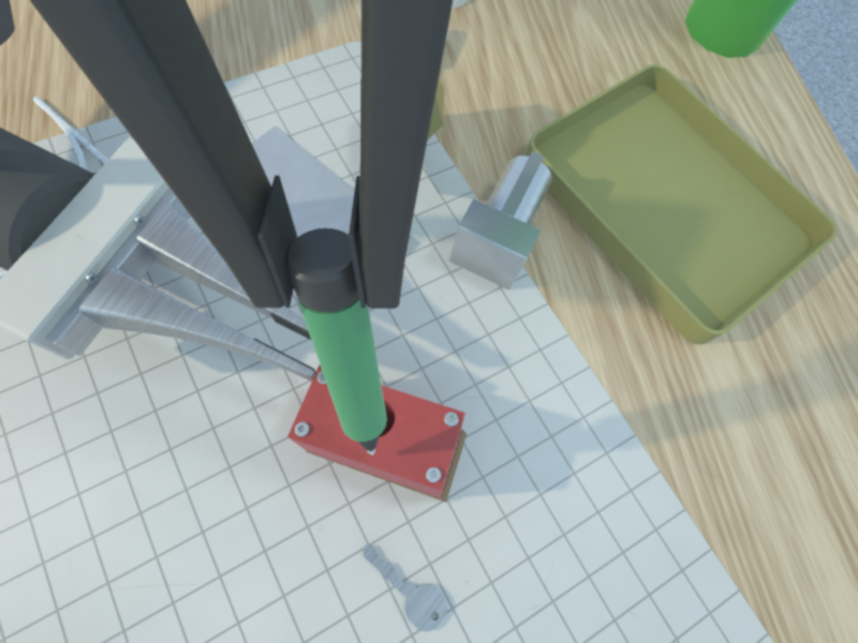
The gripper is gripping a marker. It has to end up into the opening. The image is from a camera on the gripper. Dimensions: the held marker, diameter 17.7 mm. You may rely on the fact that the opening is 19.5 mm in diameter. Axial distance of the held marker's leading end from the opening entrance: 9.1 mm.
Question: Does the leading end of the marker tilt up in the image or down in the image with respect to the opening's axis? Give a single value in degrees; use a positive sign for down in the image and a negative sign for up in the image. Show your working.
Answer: Leading end at [372, 453]
50 mm back along its center line: [359, 404]
If it were straight, that would be at [357, 431]
The difference has a component of 27.4 px up in the image
At about 2.73 px/mm, that's 27.4 / 2.73 = 10.0 mm
Its rear end leans asin(10.0 / 50) = 12° that way, so its leading end points down in the image
So: +12

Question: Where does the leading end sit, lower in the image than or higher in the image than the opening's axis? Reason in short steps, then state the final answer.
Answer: Leading end at [372, 453], opening at [374, 417]
Gap along the axis ≈ 9.1 mm
Pushed straight in, it lands at [374, 456]
Its miss has a component of 38.6 px down in the image
Scale that way ≈ 2.14 px/mm
Offset = 38.6 / 2.14 = 18.0 mm
So: Lower

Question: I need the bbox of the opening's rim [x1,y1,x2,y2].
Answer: [354, 397, 395, 438]

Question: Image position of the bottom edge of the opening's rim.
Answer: [374, 438]

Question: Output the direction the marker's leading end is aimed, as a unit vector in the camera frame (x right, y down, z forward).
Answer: [0.00, 0.57, 0.82]

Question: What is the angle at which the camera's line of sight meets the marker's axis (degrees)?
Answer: 21°

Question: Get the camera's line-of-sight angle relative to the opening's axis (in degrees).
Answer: 14°

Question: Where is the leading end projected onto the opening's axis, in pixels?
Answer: [372, 413]
